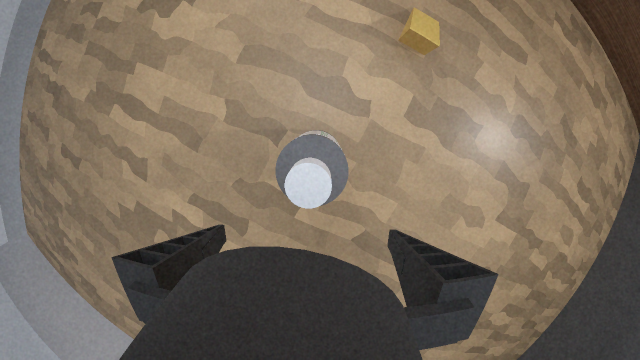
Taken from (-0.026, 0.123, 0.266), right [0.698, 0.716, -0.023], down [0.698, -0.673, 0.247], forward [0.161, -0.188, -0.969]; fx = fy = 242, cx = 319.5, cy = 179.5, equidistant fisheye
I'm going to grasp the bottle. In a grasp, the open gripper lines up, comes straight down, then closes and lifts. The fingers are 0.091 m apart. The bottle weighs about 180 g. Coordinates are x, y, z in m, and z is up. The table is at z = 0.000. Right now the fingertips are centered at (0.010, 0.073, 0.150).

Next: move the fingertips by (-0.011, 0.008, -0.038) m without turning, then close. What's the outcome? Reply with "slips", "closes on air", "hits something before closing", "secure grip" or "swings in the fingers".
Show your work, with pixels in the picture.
Open fingertips: (241, 190) and (374, 193)
Their height above the table: 0.112 m
Way in: clear.
The fingers overlap it by 0.017 m from their tips.
Width at the pads: 0.026 m
Once gripped, the pads press on it about 10° from head-on.
Weight: about 180 g
Center of mass: (314, 163), 0.010 m horizontally from the middle of where it's gripped
The pads can hold that.
Answer: secure grip

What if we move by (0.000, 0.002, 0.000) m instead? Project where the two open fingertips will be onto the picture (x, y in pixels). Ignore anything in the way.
(227, 230) and (391, 235)

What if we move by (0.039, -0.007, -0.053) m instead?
(282, 242) and (395, 243)

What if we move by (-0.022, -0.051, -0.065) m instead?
(203, 217) and (303, 222)

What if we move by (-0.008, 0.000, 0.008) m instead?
(209, 228) and (382, 234)

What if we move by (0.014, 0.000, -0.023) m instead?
(254, 231) and (392, 234)

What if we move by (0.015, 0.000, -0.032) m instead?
(258, 226) and (390, 229)

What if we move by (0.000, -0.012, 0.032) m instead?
(190, 274) and (383, 286)

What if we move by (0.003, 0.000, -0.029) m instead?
(244, 216) and (380, 219)
